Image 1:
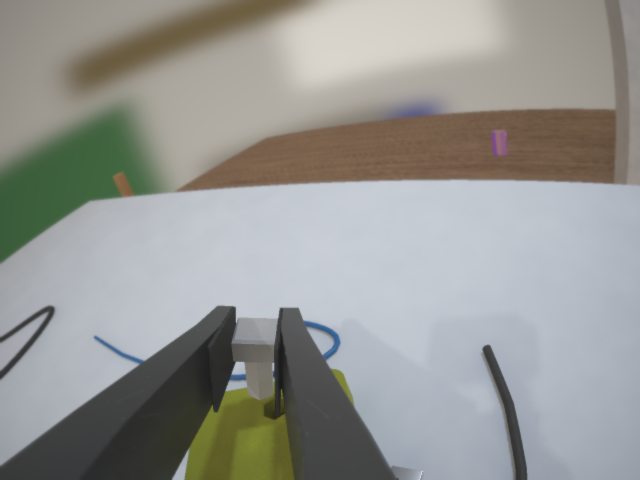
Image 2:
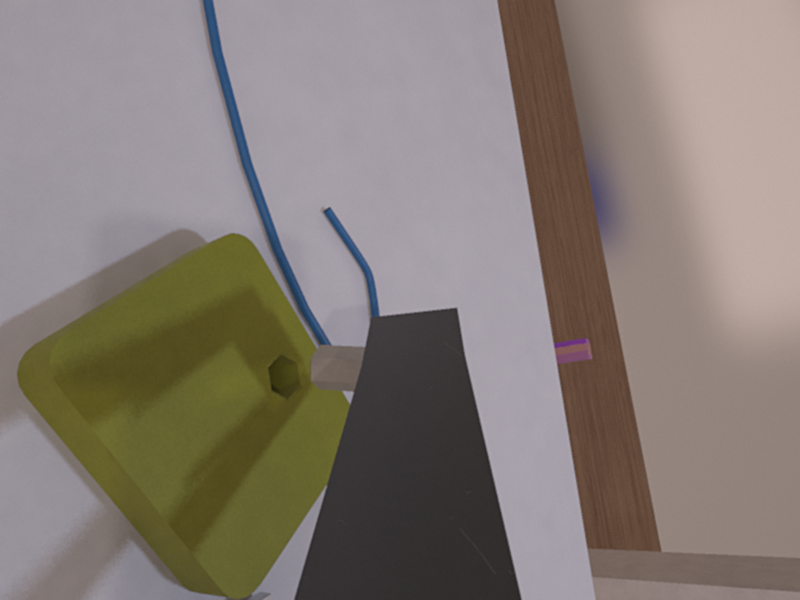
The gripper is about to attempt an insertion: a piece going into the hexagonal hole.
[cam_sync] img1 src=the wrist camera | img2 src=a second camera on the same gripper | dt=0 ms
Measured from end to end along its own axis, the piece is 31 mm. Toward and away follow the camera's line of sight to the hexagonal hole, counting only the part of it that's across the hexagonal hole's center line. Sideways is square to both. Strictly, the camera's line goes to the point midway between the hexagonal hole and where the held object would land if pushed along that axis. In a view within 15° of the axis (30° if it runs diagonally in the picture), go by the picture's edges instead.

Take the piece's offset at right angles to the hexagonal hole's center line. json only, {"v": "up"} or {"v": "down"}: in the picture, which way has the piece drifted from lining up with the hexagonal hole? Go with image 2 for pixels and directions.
{"v": "up"}

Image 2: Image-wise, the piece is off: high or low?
High

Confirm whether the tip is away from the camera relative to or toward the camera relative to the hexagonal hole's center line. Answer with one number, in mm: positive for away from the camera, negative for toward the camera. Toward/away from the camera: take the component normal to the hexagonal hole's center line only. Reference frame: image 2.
-0.7

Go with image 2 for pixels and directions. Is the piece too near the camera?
Yes

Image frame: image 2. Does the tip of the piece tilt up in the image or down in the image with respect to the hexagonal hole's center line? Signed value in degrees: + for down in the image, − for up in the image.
-13

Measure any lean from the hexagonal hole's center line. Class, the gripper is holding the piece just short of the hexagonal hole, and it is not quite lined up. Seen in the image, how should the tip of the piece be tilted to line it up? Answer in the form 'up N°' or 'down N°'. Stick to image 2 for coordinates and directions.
down 13°

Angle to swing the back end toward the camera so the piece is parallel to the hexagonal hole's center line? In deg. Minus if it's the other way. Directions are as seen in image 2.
16

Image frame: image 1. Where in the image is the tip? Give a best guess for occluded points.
x=260, y=390

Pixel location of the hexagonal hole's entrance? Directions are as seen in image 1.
x=275, y=407

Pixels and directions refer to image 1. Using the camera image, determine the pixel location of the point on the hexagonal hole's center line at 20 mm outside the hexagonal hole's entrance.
x=256, y=380

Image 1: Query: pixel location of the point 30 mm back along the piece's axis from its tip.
x=256, y=331

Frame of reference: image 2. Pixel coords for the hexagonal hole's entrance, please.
x=286, y=376

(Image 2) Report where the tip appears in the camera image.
x=318, y=366

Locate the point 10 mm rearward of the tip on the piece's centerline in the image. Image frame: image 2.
x=354, y=369

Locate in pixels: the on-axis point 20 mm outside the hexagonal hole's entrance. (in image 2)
x=340, y=365

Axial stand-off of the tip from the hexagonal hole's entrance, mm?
13.3 mm

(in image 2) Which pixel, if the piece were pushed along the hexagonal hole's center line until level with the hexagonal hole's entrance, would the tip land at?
x=283, y=373

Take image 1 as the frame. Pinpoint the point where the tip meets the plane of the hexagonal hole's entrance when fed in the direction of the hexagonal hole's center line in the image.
x=272, y=408

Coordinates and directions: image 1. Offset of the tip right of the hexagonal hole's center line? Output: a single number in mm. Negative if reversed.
-1.0
